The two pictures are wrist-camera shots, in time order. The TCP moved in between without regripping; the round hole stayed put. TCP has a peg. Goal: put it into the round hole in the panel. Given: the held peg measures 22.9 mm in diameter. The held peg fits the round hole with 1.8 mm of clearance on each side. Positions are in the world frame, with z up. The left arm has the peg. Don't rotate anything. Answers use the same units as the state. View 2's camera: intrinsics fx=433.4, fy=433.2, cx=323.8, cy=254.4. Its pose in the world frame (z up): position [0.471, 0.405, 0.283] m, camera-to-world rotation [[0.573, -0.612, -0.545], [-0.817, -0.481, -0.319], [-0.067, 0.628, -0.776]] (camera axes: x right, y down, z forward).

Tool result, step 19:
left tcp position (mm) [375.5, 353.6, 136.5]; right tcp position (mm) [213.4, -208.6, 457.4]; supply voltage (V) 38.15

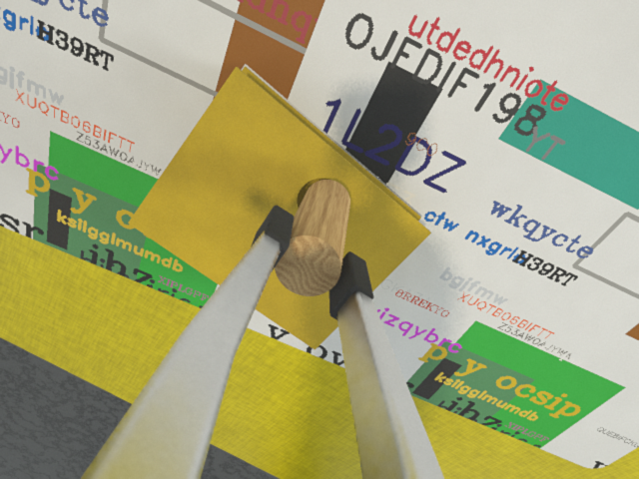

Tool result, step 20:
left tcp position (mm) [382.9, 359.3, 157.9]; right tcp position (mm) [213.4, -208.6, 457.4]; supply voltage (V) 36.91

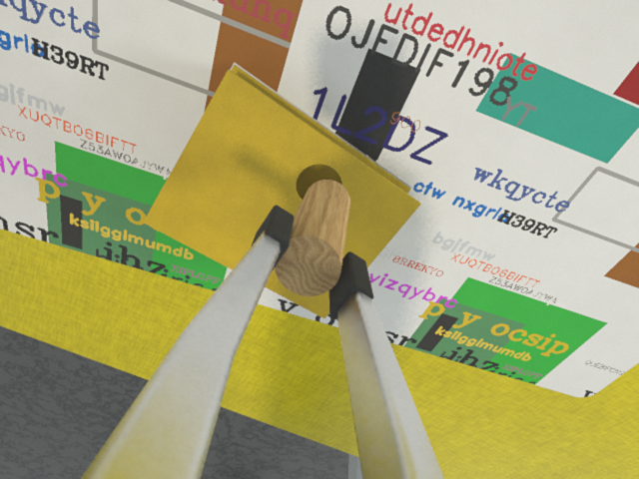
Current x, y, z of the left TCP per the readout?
[382.9, 359.3, 157.9]
